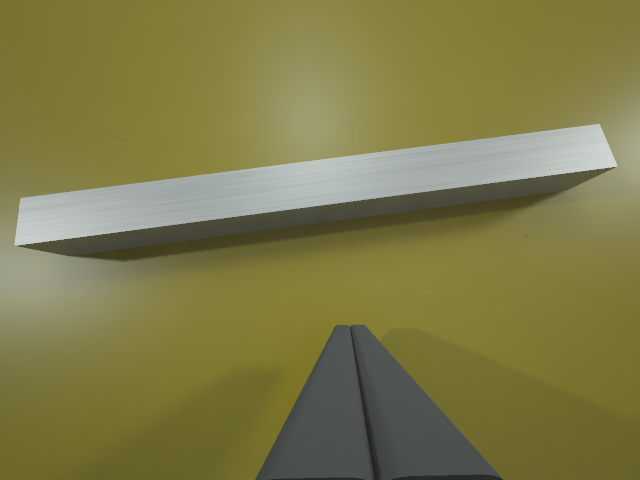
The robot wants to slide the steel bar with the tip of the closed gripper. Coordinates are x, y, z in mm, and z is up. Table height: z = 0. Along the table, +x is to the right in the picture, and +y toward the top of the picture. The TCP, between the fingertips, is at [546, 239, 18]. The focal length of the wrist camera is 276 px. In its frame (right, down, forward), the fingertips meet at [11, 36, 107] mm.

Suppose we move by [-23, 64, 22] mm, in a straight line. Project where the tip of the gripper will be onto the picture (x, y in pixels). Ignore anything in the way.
[287, 153]

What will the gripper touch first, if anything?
Nothing
